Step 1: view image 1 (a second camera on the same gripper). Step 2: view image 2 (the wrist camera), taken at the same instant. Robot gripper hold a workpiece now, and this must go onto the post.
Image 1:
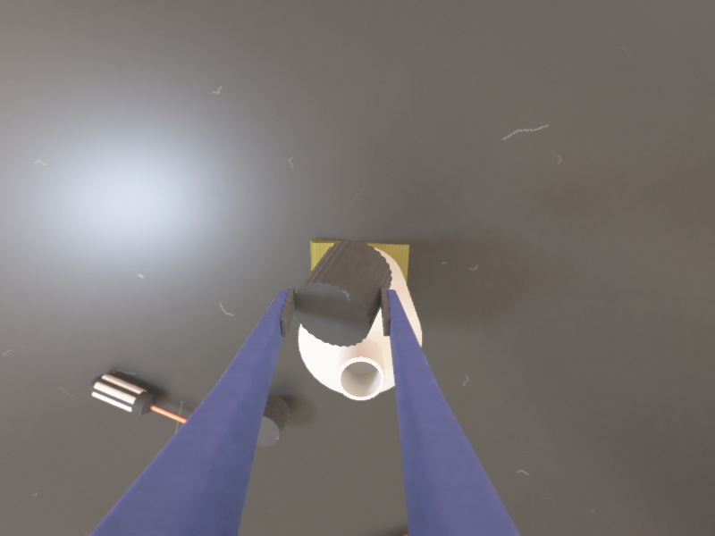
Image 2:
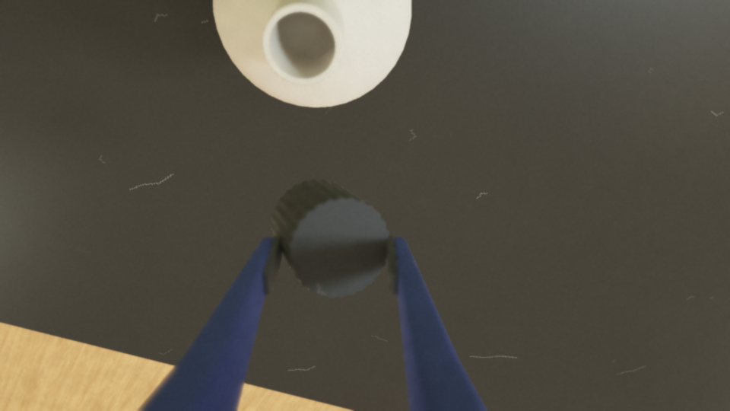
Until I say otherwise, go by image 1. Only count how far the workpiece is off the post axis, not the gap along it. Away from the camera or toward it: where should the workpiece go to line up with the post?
Away from it

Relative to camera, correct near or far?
Far

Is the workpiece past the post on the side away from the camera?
No

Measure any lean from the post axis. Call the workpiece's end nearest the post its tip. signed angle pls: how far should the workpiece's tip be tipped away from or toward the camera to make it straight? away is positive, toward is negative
+19°

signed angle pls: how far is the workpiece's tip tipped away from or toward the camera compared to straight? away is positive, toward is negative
-19°

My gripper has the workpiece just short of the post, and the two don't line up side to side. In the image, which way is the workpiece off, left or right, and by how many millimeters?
Left, 1.0 mm

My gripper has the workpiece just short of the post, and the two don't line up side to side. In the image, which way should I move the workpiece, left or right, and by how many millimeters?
Right, 1.0 mm

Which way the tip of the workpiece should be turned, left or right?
It should be turned to the left.
